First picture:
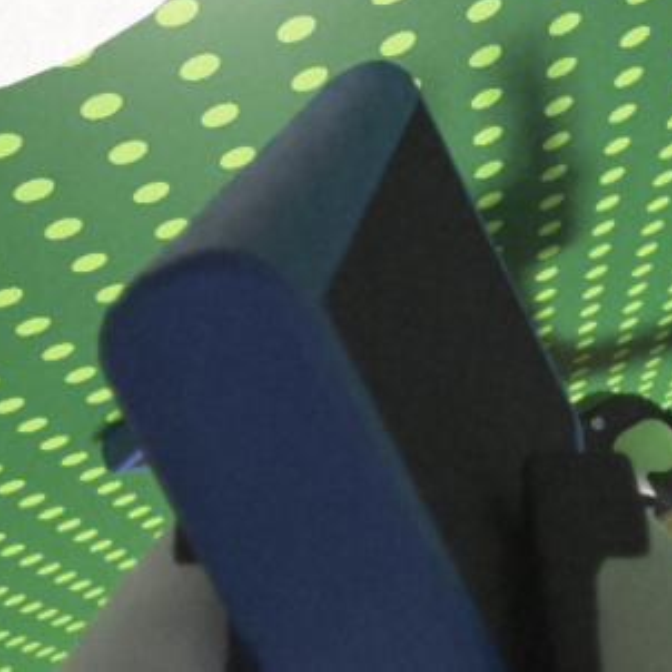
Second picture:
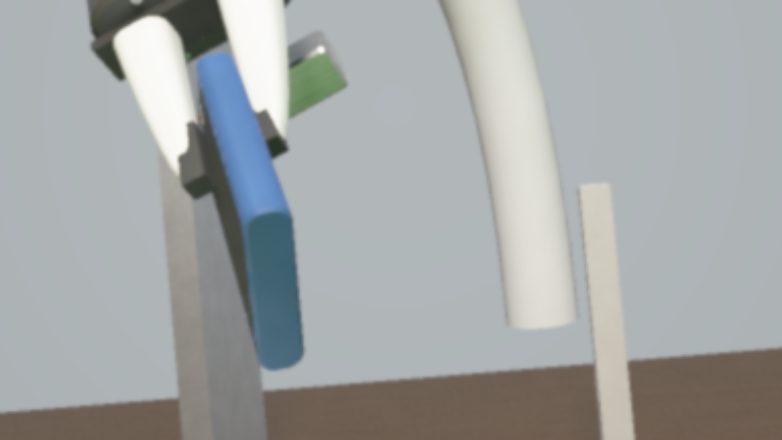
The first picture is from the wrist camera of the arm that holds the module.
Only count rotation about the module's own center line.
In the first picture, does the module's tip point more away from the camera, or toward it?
Away

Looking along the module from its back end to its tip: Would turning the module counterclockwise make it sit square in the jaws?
No

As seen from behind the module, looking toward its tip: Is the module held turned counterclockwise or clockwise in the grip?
Counterclockwise
